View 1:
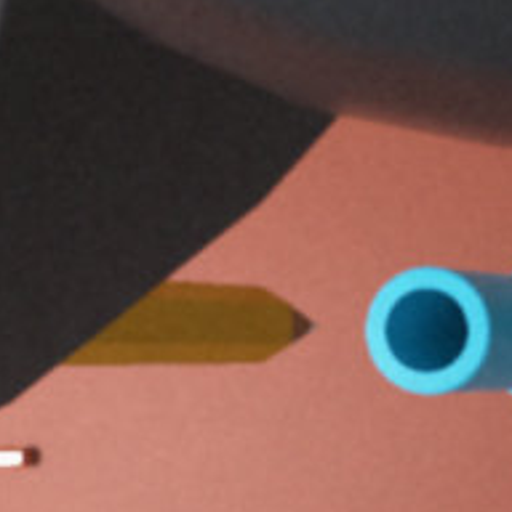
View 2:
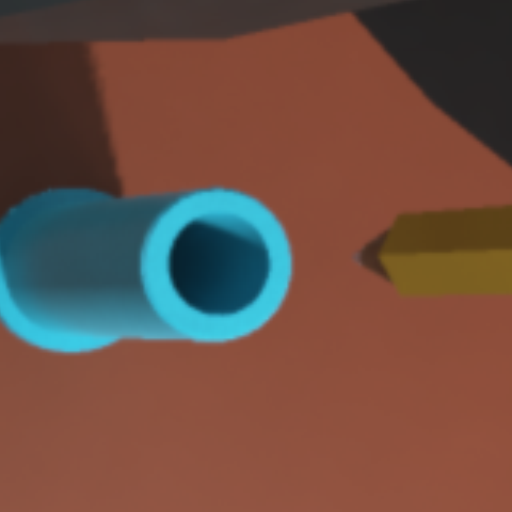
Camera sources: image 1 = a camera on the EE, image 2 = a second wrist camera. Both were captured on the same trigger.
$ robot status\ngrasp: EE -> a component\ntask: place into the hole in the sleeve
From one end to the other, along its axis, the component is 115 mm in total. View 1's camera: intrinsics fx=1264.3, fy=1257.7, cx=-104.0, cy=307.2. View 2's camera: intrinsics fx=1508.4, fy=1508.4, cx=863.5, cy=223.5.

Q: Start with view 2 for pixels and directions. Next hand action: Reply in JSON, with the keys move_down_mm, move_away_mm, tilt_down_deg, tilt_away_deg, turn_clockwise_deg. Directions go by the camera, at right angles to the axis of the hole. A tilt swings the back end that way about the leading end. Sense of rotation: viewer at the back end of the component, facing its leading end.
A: {"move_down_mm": 0.1, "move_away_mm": 0.1, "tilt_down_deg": 0, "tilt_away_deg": 0, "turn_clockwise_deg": 0}
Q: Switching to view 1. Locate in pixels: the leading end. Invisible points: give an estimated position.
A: x=313, y=326
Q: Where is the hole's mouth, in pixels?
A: x=425, y=330
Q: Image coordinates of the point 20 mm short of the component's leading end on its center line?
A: x=219, y=323
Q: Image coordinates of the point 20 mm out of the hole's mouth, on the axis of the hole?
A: x=352, y=328
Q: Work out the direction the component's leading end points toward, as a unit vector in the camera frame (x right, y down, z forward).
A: [0.74, 0.02, 0.67]
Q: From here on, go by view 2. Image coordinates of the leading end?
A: x=356, y=257
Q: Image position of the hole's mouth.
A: x=220, y=263
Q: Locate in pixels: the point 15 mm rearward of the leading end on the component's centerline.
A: x=440, y=253
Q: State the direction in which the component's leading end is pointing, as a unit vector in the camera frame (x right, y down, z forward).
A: [-0.75, 0.04, 0.66]
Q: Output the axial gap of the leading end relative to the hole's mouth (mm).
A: 29.6
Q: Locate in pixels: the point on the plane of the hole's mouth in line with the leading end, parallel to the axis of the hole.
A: x=219, y=262
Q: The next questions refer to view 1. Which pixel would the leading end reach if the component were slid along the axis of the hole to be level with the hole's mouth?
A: x=426, y=329
